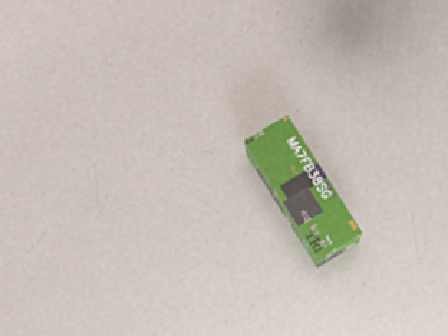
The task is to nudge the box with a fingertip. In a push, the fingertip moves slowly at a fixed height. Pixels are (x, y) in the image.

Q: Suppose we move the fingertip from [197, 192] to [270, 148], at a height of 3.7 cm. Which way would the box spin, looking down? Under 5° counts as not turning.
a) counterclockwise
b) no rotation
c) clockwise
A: c

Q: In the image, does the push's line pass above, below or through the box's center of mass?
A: Above it

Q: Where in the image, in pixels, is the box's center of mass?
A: [302, 192]

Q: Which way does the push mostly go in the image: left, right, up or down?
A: right
